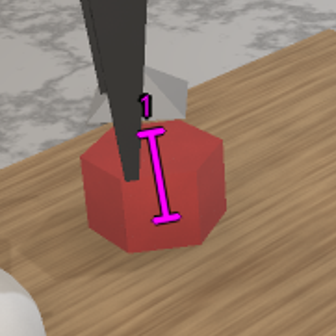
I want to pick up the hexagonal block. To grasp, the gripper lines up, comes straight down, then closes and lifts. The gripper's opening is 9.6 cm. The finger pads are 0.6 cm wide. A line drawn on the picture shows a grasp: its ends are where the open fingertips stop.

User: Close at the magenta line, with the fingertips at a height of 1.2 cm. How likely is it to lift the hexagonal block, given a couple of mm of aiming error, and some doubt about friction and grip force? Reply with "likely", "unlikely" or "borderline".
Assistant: unlikely
